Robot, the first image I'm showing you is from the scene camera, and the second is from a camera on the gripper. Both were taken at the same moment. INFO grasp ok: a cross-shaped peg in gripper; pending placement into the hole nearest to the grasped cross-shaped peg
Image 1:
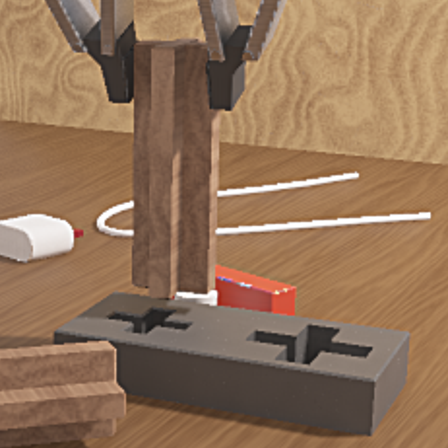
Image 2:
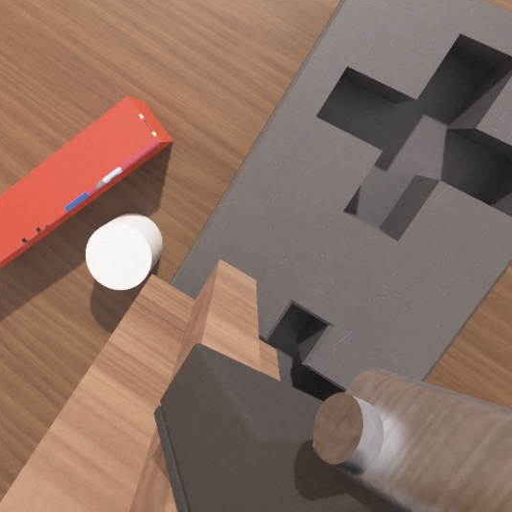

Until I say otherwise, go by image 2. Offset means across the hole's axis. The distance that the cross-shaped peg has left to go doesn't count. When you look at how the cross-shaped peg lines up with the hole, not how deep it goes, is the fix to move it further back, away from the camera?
Yes
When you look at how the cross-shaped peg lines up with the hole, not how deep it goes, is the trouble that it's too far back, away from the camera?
No
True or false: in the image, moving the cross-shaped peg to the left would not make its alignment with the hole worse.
False
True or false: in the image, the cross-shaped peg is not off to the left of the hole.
False
